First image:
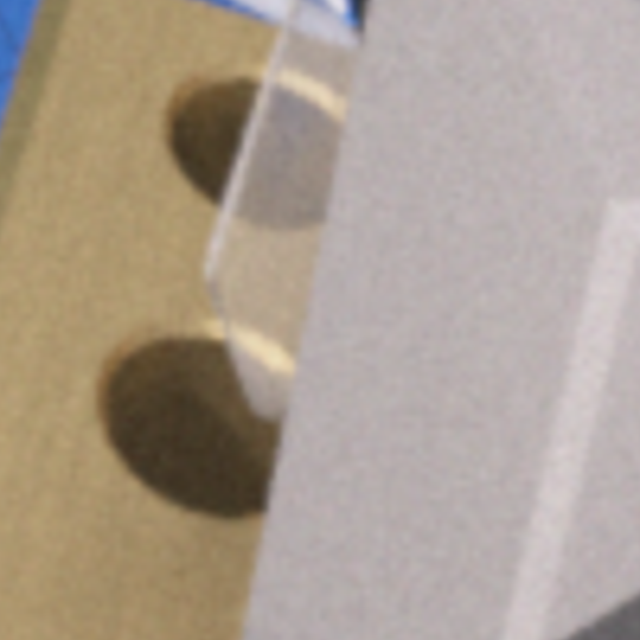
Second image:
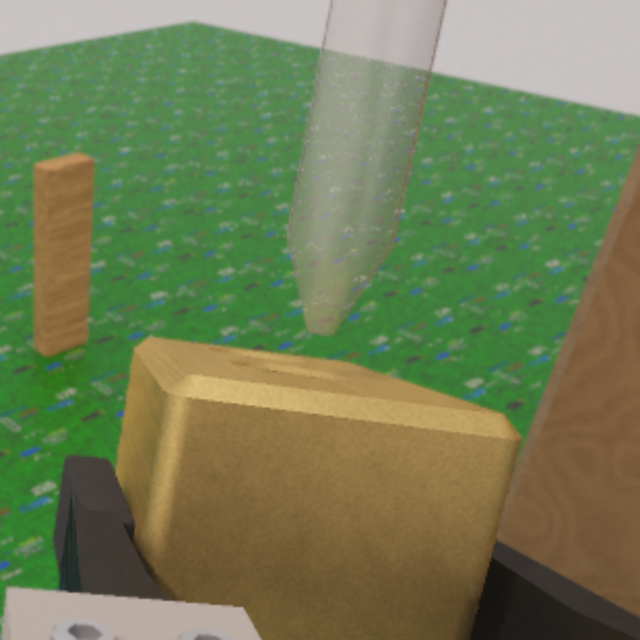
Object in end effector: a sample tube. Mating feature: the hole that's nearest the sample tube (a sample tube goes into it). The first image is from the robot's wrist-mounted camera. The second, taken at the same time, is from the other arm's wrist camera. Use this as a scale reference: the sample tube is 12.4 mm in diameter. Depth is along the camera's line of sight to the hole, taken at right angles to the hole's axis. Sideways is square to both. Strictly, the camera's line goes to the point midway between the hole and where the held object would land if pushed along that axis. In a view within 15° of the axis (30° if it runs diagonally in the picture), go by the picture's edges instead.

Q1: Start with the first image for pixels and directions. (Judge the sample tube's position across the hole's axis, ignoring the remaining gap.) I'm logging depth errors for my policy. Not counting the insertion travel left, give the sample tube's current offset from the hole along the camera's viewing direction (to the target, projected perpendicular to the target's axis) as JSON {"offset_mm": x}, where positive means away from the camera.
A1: {"offset_mm": -1.1}
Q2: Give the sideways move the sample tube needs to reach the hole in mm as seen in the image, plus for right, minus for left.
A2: -2.9 mm
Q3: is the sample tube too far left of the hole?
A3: no
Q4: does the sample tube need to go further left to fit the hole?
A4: yes
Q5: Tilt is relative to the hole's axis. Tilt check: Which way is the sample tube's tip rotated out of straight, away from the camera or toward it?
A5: The tip is rotated 4.6° away from the camera.
